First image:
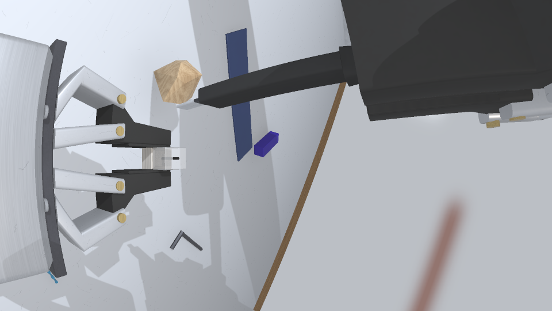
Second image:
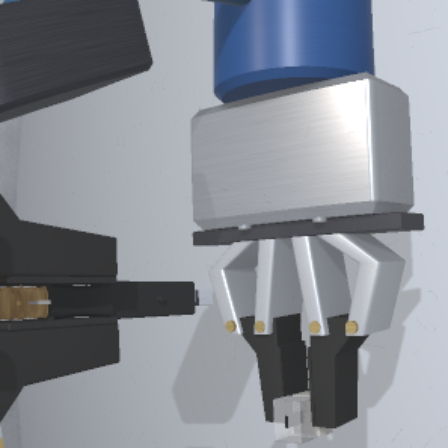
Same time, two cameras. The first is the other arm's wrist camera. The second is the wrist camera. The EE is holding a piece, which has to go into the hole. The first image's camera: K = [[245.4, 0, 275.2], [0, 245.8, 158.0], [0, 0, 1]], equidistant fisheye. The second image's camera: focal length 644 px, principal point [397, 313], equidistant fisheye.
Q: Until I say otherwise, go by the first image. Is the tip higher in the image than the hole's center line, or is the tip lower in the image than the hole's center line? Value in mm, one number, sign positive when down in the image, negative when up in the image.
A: -18
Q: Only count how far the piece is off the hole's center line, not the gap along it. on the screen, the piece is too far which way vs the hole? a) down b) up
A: b
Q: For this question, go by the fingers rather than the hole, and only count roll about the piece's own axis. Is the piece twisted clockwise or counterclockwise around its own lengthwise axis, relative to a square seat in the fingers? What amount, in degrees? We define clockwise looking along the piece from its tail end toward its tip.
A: Can't tell exactly from this view: somewhere between 11.0 degrees clockwise and 18.0 degrees counterclockwise. I'd look again from closer, or from another side.
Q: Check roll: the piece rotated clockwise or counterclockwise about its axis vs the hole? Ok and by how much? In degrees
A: Unclear from this view: probably between 18.0 degrees clockwise and 12.0 degrees counterclockwise. A closer look or another angle would help.
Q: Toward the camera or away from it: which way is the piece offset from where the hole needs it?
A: Toward
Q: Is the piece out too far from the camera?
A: No
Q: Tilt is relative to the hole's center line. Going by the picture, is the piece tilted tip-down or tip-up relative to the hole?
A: tip-down
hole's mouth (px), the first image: [176, 158]
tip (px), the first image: [181, 107]
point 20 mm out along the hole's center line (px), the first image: [202, 158]
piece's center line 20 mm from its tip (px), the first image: [243, 89]
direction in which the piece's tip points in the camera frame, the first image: [-0.90, 0.09, 0.41]
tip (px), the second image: [211, 297]
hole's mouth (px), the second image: [286, 421]
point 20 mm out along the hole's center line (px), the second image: [252, 432]
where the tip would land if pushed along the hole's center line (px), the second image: [313, 294]
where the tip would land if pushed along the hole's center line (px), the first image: [100, 125]
